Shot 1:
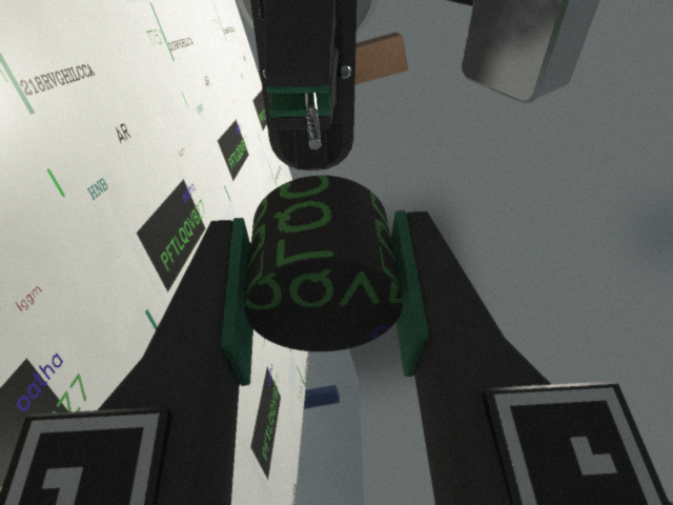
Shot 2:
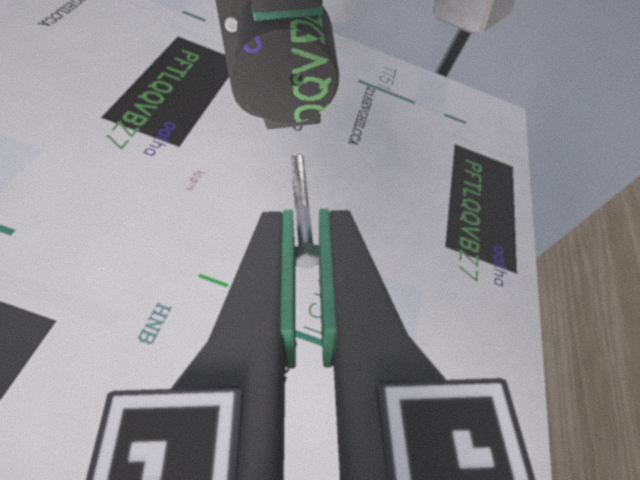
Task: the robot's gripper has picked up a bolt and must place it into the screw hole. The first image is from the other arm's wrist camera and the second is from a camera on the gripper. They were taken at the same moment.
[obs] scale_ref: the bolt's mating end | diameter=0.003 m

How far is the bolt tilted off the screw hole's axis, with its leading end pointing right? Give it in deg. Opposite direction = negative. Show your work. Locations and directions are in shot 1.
Leading end at [315, 144]
20 mm back along its center line: [310, 98]
If it were straight, that would be at [313, 100]
The difference has a component of 2.5 px left
At about 3.8 px/mm, that's 2.5 / 3.8 = 0.7 mm
Its rear end leans asin(0.7 / 20) = 2° that way, so its leading end points right
So: 2
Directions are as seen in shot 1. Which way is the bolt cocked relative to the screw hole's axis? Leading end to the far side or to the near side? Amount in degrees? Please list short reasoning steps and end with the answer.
Leading end at [315, 144]
20 mm back along its center line: [310, 98]
If it were straight, that would be at [313, 100]
The difference has a component of 2.6 px to the near side
At about 3.52 px/mm, that's 2.6 / 3.52 = 0.7 mm
Its rear end leans asin(0.7 / 20) = 2° that way, so its leading end points to the far side
So: Far side, 2°
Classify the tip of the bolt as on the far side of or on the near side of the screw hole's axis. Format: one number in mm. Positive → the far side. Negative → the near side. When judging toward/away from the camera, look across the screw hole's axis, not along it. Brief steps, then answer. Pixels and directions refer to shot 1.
Shot 1: leading end at [315, 144], screw hole at [324, 216]
Shot 2: leading end at [297, 157], screw hole at [296, 79]
Let g be the gap along the axis, d the offset away from shot 1's camera, and s the offset to the right in shot 1
s ≈ -1.3 mm
In shot 1 it looks 16.8 mm out along the axis: 0.68 g - 0.73 d - 0.01 s = 16.8
In shot 2 it looks -0.9 mm across the axis (right is positive): -1.0 d + 0.03 s = -0.9
Solving: g = 25.6 mm, d = 0.9 mm
So: 0.9
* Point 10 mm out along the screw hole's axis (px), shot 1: [322, 183]
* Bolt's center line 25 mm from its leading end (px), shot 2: [307, 258]
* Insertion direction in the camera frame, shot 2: [-0.07, -0.82, 0.57]
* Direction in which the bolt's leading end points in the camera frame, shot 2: [-0.10, -0.84, 0.54]
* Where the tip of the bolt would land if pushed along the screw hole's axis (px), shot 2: [293, 84]
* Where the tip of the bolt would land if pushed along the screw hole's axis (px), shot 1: [318, 219]
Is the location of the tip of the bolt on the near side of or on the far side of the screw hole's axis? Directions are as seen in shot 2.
Far side
